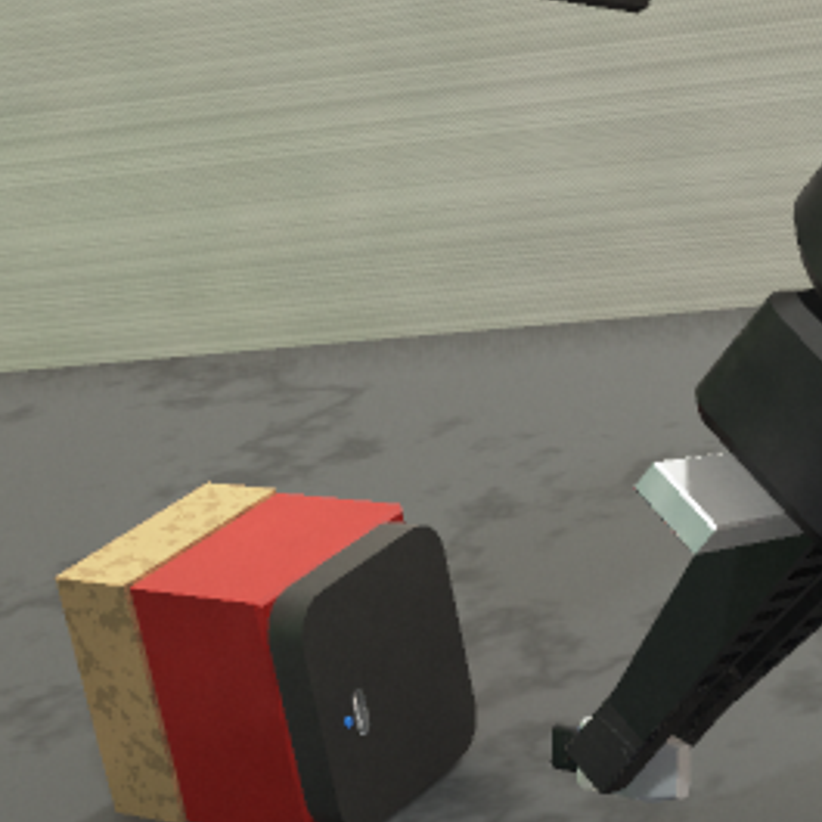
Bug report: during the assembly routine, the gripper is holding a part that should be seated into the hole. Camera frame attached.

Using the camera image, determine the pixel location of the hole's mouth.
(360, 712)
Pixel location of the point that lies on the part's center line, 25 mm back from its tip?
(667, 768)
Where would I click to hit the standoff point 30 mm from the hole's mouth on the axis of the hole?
(487, 731)
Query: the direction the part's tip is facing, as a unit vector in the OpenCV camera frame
[-0.74, -0.13, 0.66]
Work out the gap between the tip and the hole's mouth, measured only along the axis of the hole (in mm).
47.8 mm
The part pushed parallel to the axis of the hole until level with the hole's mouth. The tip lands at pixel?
(348, 714)
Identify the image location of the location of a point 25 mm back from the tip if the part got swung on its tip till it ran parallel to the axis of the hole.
(672, 763)
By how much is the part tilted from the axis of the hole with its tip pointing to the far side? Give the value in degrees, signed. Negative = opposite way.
+3
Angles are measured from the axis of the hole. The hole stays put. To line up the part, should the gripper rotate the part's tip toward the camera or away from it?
Rotate the tip 3° toward the camera.
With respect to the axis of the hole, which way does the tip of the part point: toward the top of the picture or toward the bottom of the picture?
Up
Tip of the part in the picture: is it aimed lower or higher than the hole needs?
higher
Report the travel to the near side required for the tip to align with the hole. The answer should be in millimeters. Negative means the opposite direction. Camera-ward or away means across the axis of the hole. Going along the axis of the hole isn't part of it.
-3.6
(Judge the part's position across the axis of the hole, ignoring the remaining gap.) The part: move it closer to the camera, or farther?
Farther
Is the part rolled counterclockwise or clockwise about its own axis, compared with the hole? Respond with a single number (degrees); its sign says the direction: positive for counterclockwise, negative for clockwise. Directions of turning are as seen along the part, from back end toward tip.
-18
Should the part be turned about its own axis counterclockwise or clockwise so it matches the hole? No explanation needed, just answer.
Counterclockwise
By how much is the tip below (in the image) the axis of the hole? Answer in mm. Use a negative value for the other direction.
+0.7
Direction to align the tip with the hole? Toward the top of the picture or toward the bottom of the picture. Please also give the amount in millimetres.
Up, 0.7 mm
